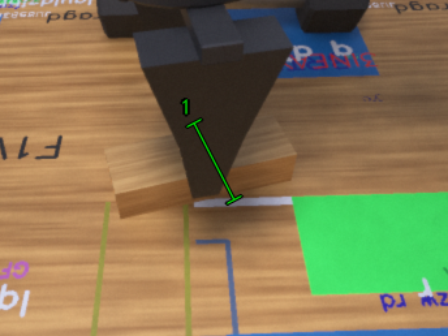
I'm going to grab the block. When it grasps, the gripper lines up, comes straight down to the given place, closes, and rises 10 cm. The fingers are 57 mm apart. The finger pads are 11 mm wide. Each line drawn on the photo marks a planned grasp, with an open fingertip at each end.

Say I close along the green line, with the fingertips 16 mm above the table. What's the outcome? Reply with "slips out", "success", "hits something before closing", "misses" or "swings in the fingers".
success
